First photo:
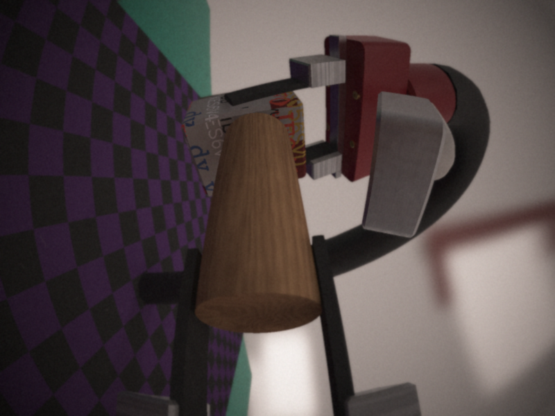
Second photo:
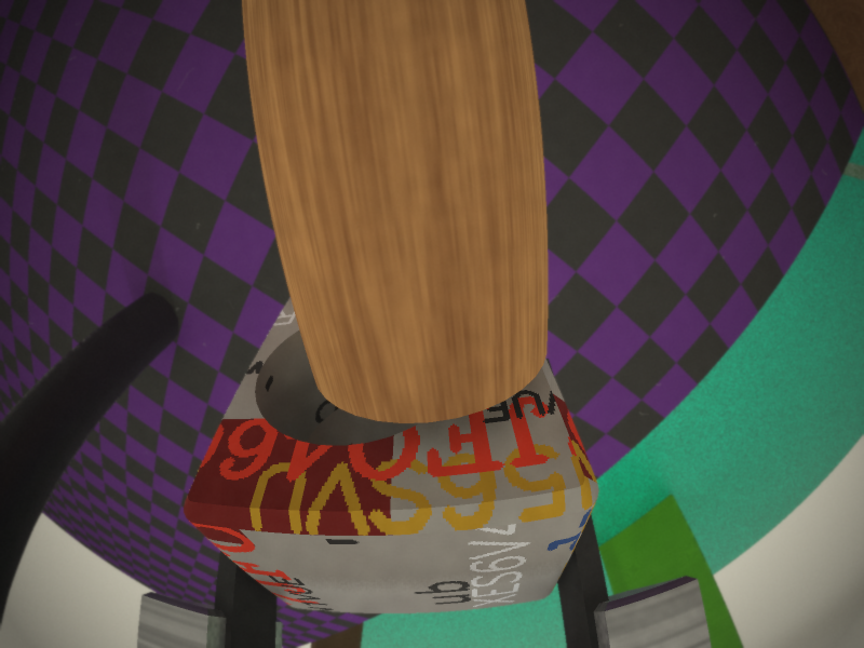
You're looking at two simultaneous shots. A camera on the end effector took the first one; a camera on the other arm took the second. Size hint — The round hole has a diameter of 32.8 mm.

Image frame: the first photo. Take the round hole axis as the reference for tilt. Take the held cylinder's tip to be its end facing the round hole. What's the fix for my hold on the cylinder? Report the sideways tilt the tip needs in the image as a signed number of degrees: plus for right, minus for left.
-6°

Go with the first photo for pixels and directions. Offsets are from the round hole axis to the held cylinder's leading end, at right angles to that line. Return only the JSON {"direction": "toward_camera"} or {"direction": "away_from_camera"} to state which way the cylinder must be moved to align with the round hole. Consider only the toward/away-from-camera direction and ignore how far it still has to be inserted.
{"direction": "away_from_camera"}

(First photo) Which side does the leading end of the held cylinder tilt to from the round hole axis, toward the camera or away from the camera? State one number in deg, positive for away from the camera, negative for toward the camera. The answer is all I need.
0
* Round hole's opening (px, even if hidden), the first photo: (255, 158)
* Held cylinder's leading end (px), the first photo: (256, 142)
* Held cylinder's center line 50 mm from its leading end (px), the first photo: (256, 220)
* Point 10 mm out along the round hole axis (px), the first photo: (257, 169)
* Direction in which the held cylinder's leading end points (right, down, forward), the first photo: [-0.06, -0.72, 0.70]
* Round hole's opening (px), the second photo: (358, 359)
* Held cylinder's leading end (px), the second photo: (428, 346)
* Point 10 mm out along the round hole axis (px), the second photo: (343, 300)
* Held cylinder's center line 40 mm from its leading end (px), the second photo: (386, 36)
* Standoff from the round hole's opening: 3 mm
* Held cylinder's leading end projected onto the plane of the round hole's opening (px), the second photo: (430, 361)
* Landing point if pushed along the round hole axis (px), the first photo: (256, 140)

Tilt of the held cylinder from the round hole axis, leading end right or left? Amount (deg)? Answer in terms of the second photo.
Left, 1°
